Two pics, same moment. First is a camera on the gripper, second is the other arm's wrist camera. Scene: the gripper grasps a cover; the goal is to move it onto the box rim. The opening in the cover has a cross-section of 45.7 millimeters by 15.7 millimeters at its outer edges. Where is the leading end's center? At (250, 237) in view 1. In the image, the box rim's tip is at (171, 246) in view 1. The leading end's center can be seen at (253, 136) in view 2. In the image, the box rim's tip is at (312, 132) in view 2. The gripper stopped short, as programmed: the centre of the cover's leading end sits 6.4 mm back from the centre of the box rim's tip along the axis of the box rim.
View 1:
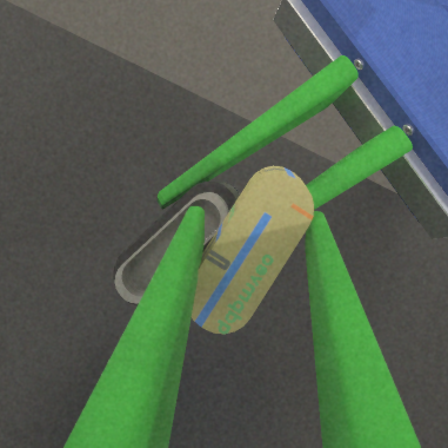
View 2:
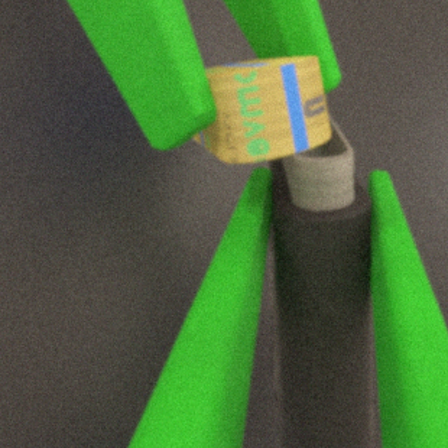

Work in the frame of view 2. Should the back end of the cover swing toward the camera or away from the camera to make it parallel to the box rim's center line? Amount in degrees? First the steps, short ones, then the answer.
If it were straight, the cover would be seen about 73° from end-on
It's seen about 80° from end-on
Its back end leans 80 - 73 = 7° away from the camera, so its leading end points toward the camera
Final answer: 7 degrees toward
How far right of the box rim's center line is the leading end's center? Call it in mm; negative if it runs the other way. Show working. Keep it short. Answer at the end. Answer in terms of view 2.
Leading end at (253, 136), box rim at (312, 132)
Gap along the axis ≈ 6.4 mm
Pushed straight on, it lands at (254, 166)
Its miss has a component of 58.3 px left
Scale that way ≈ 4.33 px/mm
Offset = 58.3 / 4.33 = 13.5 mm
Final answer: -13.5
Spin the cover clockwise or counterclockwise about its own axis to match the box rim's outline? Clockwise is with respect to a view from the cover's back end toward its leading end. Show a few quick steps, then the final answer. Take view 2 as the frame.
Across its leading end, its midline runs from (205, 148) to (299, 125)
Matched to the box rim, that would run from (204, 146) to (301, 126)
So it's rolled about 14° counterclockwise
Final answer: Clockwise
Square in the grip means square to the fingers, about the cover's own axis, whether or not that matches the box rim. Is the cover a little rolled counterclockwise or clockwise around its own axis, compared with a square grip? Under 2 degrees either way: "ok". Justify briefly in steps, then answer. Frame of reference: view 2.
Across its leading end, its midline runs from (205, 148) to (299, 125)
Square in the fingers, that would run from (217, 150) to (285, 124)
So it's rolled about 31° clockwise
Final answer: Clockwise
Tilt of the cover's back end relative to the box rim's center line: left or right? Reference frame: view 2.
Left
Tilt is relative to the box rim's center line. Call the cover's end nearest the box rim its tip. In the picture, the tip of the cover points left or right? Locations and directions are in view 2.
right
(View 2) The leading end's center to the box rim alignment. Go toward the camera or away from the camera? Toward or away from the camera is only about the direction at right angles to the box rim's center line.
Away
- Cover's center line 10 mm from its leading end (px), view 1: (250, 247)
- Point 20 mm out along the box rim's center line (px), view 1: (159, 256)
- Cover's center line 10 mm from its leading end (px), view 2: (245, 89)
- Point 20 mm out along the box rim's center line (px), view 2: (311, 54)
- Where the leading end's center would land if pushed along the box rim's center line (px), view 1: (250, 235)
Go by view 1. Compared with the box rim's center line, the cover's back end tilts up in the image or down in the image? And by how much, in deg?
11 degrees down
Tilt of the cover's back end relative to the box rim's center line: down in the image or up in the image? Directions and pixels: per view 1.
Down
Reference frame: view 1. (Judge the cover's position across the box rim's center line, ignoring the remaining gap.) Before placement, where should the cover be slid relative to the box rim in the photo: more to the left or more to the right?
It should be slid more to the left.
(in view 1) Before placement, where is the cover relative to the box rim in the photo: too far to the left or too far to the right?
It's too far to the right.
